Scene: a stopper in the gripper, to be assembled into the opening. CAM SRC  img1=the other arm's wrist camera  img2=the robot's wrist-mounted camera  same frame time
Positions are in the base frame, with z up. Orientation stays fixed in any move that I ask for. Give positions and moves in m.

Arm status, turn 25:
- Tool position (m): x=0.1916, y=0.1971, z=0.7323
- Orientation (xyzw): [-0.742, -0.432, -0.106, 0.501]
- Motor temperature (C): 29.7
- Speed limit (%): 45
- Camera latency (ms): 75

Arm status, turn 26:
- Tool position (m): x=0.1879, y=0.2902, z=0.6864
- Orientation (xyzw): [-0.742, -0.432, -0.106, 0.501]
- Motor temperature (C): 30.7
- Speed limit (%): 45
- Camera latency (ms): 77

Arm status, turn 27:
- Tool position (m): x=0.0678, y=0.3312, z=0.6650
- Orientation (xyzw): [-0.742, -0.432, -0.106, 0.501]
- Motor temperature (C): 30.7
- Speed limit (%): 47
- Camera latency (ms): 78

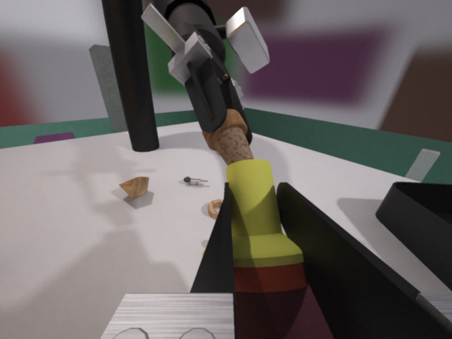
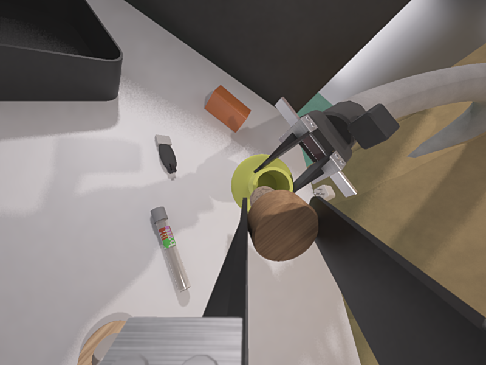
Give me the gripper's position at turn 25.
x=0.1916, y=0.1971, z=0.7323
